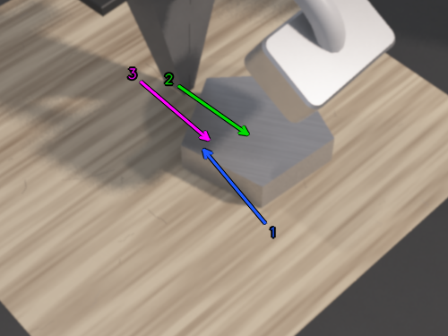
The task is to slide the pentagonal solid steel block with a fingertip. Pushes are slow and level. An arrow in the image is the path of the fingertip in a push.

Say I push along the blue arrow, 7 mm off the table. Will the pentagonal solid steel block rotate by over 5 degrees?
Yes.
